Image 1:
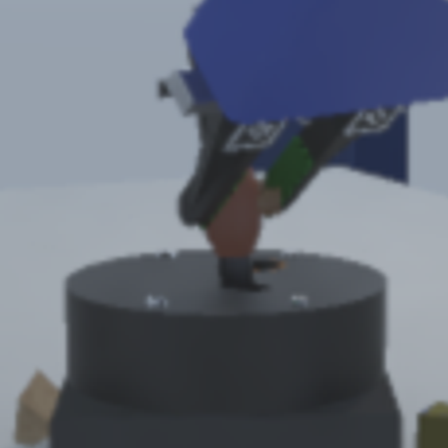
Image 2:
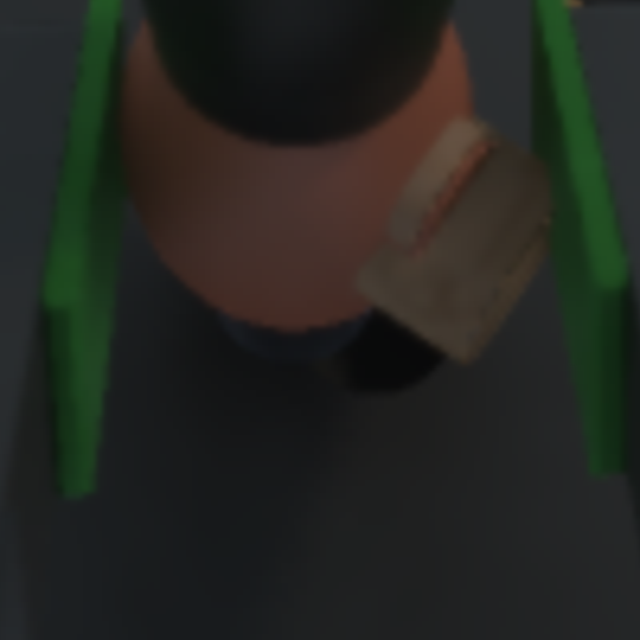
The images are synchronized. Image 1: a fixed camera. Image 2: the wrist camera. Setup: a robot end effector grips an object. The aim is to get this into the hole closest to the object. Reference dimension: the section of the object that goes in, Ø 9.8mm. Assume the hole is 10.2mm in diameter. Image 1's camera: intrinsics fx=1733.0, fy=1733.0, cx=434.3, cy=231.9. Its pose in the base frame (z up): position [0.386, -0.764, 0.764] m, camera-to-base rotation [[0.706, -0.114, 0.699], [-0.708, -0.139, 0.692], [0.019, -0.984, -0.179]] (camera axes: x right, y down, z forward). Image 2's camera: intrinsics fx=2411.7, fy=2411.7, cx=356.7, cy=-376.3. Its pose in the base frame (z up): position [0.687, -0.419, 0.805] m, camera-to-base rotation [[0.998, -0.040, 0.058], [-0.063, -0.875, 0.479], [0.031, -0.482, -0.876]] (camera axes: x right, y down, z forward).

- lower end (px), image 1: (237, 286)
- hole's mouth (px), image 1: (253, 287)
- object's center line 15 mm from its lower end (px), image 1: (233, 234)
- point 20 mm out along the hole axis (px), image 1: (253, 218)
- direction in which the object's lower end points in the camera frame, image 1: [0.07, 0.99, 0.09]
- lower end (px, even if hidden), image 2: (294, 284)
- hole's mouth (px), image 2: (374, 307)
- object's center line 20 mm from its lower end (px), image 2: (295, 148)
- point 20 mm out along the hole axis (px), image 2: (389, 218)
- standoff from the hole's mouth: 0.7 mm
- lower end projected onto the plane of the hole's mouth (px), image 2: (294, 287)
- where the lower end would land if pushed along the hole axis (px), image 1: (237, 289)
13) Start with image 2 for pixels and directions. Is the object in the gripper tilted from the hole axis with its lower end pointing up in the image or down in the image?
down
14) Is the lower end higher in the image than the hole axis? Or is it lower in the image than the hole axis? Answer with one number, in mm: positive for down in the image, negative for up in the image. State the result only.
-1.1
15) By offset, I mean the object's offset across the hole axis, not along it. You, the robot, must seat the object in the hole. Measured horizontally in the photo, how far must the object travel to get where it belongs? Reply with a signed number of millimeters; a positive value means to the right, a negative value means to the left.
+4.9 mm
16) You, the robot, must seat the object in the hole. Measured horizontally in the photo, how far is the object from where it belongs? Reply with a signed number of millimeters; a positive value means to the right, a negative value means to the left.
-4.9 mm
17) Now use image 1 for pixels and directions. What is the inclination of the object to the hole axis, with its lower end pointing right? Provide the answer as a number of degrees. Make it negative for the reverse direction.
4
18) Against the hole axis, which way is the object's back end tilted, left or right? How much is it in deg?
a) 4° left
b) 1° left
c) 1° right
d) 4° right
a
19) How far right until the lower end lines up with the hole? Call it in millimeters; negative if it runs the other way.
4.6
